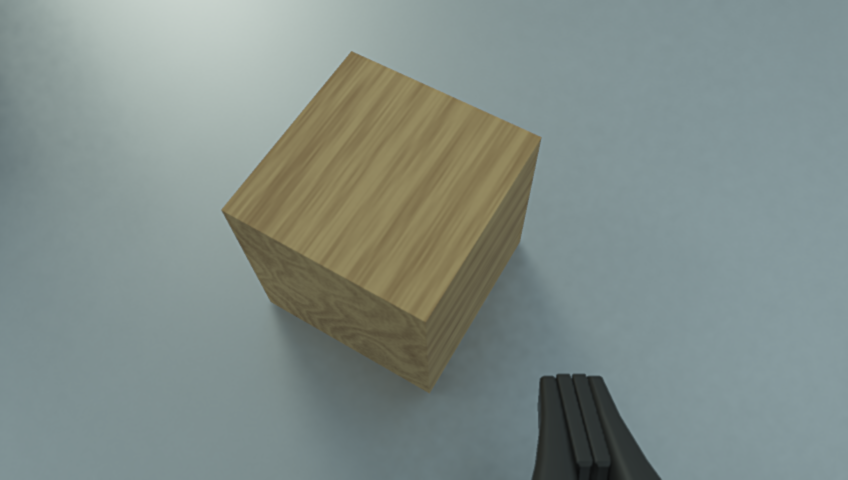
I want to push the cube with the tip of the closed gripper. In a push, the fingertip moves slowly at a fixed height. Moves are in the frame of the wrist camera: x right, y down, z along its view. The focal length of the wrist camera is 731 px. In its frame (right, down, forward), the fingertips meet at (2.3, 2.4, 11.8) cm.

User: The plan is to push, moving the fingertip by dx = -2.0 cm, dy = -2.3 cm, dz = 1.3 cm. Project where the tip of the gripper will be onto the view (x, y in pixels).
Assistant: (443, 244)

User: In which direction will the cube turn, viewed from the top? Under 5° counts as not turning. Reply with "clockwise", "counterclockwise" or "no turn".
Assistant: no turn
